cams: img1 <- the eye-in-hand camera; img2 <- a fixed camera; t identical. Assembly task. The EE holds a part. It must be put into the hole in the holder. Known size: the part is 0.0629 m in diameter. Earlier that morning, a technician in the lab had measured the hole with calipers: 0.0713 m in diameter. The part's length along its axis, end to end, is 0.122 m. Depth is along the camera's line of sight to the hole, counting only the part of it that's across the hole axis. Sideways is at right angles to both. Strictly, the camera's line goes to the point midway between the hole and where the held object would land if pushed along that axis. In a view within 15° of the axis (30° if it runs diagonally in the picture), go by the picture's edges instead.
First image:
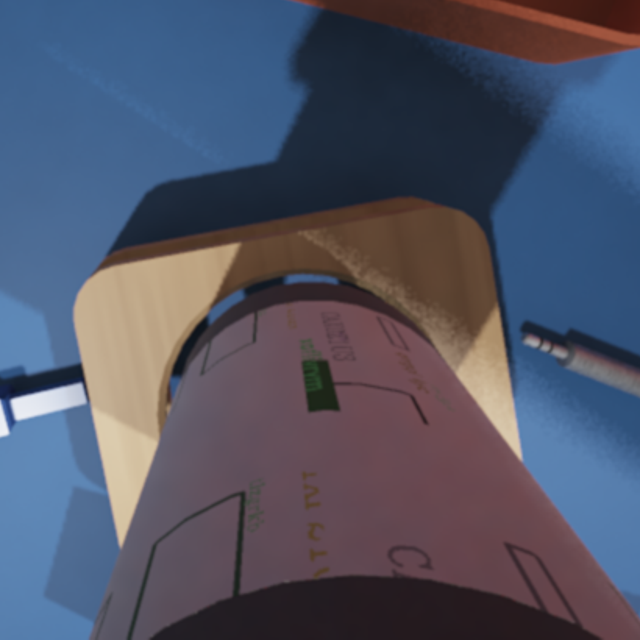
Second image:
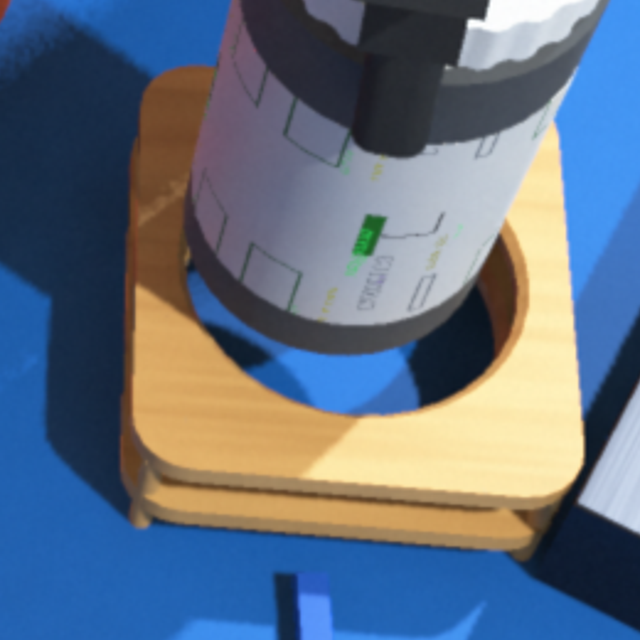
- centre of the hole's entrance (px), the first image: (303, 413)
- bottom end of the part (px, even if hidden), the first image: (313, 412)
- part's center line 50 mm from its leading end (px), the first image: (338, 579)
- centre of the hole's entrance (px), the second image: (352, 269)
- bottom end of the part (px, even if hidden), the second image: (331, 226)
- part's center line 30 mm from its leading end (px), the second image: (356, 155)
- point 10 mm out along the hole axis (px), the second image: (361, 243)
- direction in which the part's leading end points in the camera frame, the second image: [0.03, 0.43, 0.90]
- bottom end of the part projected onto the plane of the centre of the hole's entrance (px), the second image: (319, 263)
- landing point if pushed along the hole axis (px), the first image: (302, 386)
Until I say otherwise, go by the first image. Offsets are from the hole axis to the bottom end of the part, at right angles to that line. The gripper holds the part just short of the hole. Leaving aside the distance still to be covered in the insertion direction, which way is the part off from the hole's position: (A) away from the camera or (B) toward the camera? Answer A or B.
B
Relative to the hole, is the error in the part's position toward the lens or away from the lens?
Toward the lens
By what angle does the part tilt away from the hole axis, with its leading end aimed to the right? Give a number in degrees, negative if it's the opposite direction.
7
